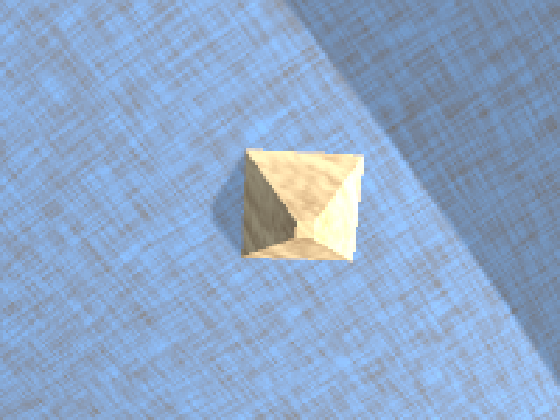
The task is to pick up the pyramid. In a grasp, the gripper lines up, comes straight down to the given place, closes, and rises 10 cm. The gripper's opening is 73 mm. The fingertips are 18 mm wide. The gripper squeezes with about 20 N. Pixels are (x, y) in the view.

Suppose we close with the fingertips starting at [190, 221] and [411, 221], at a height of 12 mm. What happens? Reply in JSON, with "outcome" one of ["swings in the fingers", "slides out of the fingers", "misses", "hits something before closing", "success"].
{"outcome": "slides out of the fingers"}
